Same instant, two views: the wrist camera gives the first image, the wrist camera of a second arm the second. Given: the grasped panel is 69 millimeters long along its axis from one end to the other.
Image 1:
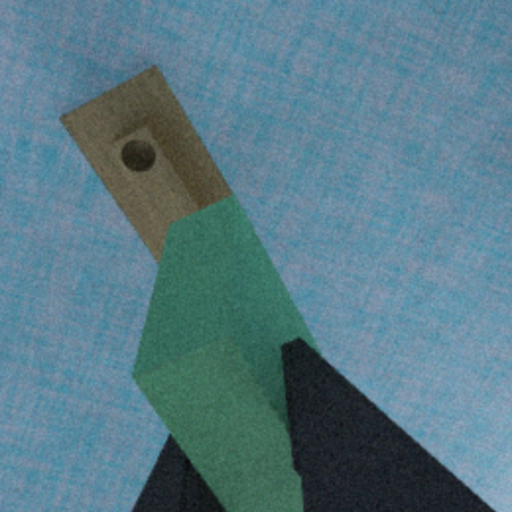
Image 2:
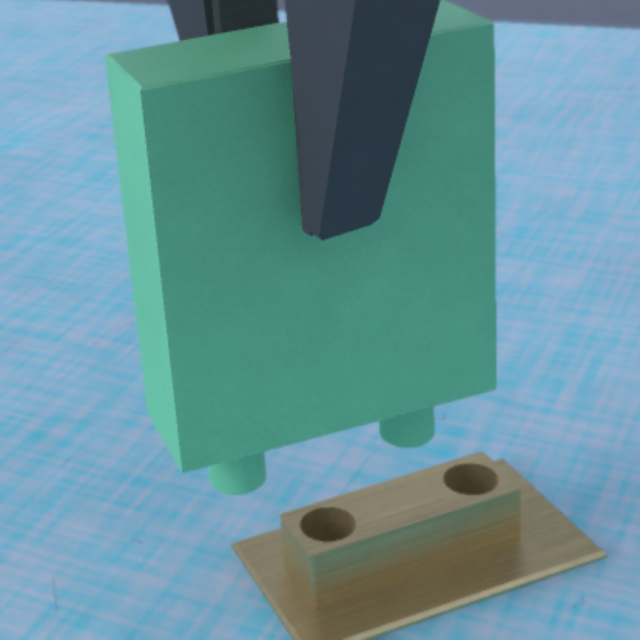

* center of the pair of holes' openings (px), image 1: (164, 196)
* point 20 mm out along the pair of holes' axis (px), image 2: (396, 406)
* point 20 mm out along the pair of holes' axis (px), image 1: (157, 225)
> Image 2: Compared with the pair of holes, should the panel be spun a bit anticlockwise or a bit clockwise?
anticlockwise
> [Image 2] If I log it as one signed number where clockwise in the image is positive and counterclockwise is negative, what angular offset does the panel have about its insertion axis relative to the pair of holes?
2°
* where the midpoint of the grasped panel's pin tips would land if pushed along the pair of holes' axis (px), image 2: (332, 590)
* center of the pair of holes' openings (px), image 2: (400, 501)
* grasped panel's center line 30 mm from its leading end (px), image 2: (313, 287)
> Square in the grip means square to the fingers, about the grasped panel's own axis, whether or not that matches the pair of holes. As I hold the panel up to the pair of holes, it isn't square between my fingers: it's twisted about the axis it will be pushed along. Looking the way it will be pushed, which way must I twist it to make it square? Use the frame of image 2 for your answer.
Counterclockwise
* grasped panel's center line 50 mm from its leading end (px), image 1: (251, 394)
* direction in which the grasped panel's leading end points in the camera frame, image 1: [-0.05, -0.39, 0.92]
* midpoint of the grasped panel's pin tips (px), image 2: (324, 457)
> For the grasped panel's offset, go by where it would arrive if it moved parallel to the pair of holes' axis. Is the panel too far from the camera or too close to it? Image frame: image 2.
Too close to the camera, by 24 mm.
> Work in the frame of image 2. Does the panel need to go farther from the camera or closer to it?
Farther from the camera, by 24 mm.
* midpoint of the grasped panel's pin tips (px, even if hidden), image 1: (248, 272)
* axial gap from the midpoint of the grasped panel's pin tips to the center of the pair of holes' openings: 26 mm
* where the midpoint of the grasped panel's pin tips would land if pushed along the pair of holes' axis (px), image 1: (247, 230)
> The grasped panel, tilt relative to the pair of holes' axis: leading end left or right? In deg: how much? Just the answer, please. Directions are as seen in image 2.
0°
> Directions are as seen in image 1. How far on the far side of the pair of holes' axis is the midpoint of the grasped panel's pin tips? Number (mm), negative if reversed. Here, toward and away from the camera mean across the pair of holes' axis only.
+8
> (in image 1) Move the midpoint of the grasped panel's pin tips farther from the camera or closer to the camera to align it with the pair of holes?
closer
